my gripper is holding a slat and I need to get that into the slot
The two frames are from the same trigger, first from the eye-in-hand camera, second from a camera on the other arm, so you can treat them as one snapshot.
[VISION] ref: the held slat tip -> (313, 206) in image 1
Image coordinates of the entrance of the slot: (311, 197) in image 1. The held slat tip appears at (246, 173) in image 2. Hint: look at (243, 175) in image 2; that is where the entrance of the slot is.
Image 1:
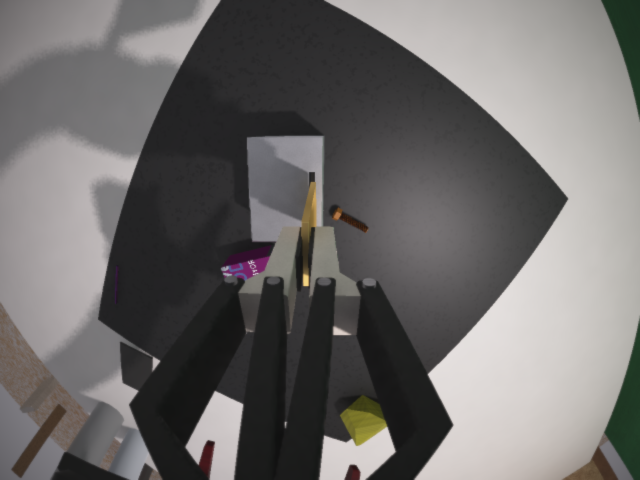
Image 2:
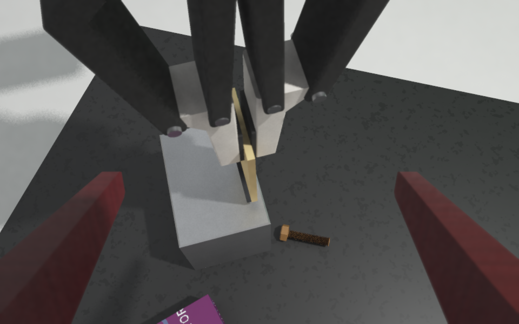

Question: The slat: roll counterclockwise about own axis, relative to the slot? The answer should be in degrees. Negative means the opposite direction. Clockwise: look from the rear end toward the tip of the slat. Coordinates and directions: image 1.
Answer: +0.2
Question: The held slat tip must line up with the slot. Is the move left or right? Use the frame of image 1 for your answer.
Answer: left
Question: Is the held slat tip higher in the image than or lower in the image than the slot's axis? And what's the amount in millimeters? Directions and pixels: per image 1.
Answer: lower, 4.0 mm
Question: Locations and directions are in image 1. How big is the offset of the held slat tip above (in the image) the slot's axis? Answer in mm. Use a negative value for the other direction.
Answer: -4.0
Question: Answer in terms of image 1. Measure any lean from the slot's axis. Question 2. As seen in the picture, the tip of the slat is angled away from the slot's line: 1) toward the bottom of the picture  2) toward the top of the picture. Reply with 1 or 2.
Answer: 2
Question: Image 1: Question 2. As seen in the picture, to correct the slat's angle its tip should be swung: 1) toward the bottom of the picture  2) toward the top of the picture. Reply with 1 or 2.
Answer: 1
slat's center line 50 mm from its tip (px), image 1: (307, 243)
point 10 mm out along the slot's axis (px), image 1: (310, 200)
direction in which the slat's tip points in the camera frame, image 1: [0.04, -0.45, 0.89]
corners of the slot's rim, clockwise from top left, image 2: (233, 151), (239, 149), (253, 201), (247, 202)
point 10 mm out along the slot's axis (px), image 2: (242, 167)
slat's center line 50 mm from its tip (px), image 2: (242, 135)
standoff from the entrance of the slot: 9.5 mm
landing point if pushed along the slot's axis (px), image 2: (247, 180)
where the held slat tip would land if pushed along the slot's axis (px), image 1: (314, 203)
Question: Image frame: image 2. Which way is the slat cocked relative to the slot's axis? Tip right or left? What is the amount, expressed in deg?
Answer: left, 0.1 degrees
